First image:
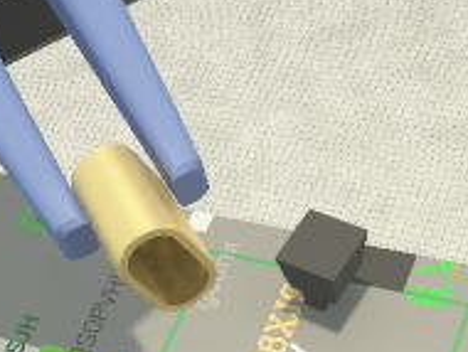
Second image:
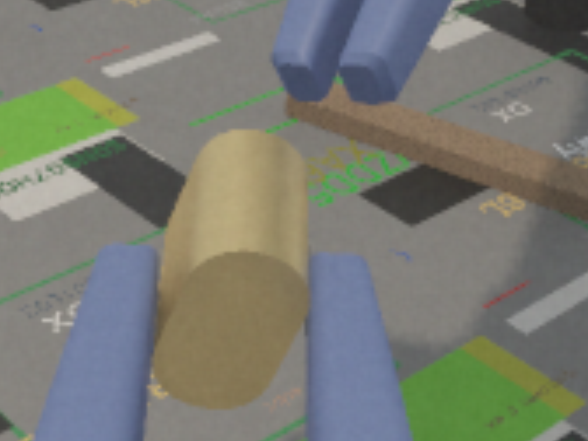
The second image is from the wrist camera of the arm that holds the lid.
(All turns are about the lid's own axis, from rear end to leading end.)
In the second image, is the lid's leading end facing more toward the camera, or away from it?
away

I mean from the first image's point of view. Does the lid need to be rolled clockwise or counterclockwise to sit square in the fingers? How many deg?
clockwise, 19 degrees

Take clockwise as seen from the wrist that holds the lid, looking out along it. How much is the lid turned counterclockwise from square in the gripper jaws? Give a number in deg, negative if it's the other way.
-19

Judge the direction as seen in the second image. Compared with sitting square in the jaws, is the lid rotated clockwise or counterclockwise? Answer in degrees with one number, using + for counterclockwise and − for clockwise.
-19
